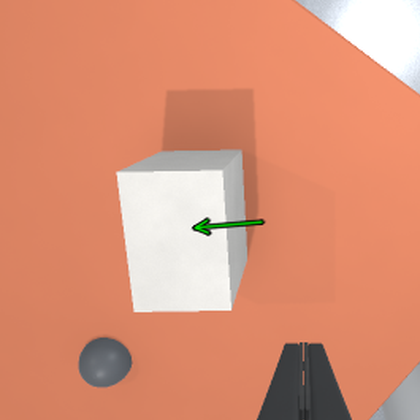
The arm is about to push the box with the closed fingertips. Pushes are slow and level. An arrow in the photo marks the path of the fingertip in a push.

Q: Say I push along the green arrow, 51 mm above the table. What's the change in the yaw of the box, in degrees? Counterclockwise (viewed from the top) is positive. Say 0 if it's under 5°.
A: 0
